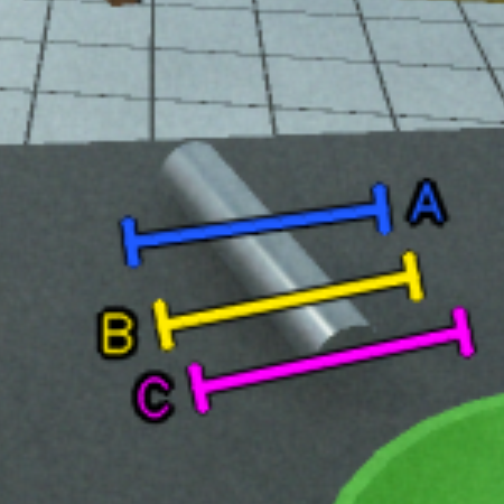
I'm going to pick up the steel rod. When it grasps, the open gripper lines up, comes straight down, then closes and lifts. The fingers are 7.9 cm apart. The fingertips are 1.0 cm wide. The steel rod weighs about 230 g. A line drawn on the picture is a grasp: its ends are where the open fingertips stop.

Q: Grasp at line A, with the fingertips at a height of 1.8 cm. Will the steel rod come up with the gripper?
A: No.
